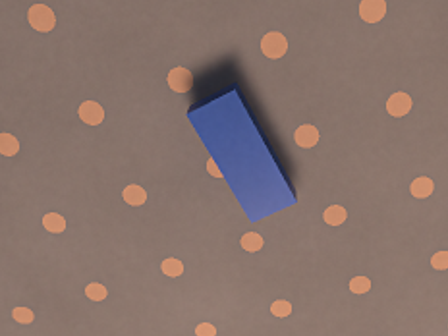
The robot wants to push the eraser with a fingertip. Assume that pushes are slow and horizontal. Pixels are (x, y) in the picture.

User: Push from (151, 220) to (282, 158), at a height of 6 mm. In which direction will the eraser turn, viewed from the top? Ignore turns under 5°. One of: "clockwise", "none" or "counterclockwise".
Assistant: counterclockwise
